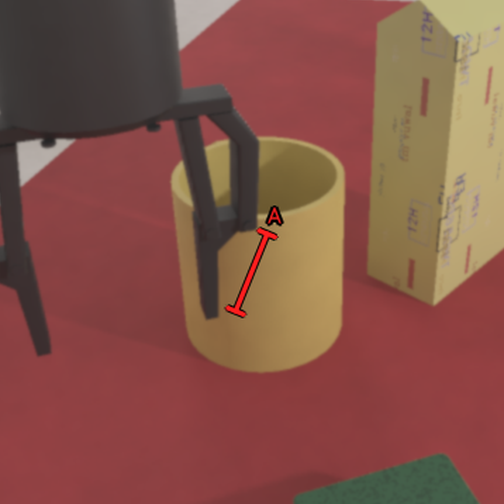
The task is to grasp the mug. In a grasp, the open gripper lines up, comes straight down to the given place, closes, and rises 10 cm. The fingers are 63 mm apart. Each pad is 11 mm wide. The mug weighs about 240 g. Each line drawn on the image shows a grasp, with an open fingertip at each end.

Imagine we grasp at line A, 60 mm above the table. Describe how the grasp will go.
It's held firmly, and lifts cleanly.
